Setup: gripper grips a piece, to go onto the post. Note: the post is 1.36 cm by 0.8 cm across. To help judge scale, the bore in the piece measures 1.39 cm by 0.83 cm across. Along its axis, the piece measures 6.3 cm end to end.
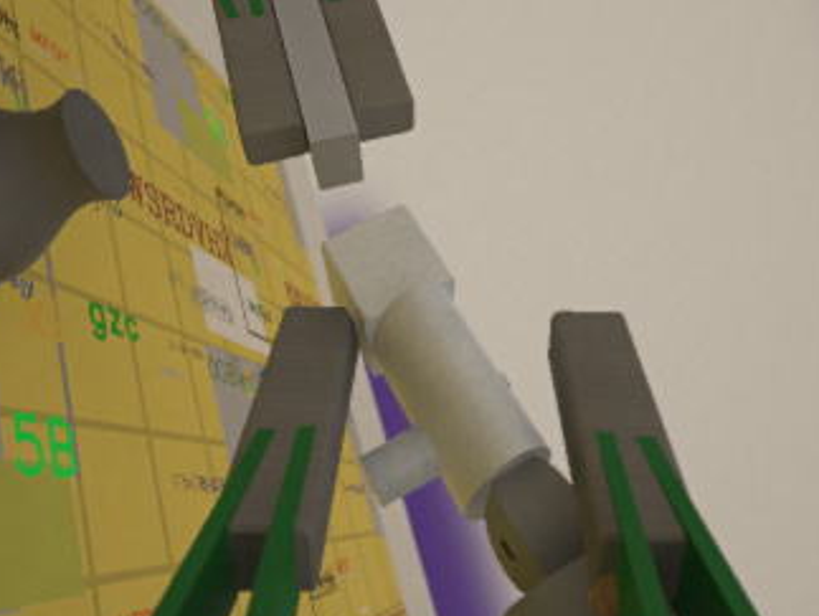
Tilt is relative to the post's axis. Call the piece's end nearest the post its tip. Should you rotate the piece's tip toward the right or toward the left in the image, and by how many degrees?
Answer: Toward the right, 13°
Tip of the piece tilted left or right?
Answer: Left
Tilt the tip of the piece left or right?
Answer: Right
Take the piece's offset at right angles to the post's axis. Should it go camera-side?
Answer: No.
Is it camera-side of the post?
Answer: Yes.
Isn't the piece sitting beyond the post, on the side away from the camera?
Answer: No
